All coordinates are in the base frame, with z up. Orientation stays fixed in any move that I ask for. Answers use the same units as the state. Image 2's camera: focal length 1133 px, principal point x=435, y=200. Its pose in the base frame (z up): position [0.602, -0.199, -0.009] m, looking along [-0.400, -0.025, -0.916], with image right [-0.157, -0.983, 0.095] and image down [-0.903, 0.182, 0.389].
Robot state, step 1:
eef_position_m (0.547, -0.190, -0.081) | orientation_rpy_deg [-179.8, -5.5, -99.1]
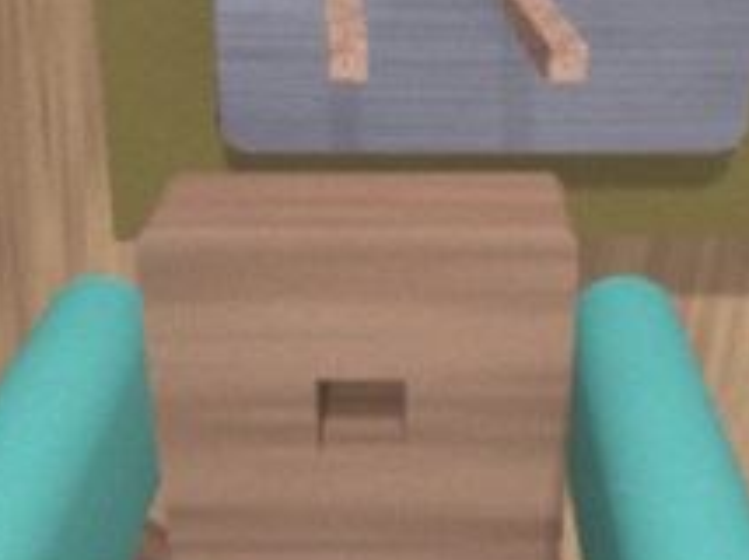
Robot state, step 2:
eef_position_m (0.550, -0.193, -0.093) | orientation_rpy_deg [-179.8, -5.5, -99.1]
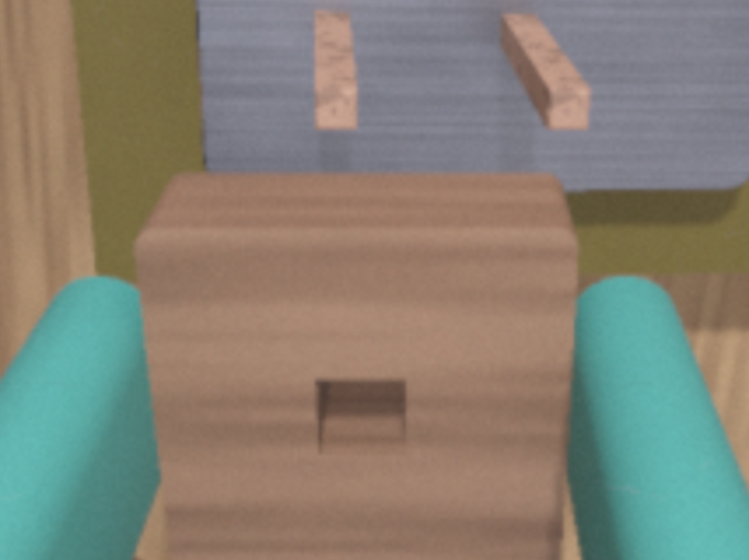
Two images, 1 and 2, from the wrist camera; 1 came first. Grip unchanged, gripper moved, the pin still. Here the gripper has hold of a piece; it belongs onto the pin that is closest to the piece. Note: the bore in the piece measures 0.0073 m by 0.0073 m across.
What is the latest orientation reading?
[-179.8, -5.5, -99.1]

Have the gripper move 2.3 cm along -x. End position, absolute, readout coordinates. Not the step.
(0.527, -0.193, -0.093)

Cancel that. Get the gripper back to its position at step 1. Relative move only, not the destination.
(-0.003, 0.003, 0.012)

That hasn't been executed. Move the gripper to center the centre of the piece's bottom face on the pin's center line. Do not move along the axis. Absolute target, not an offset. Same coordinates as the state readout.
(0.547, -0.190, -0.093)
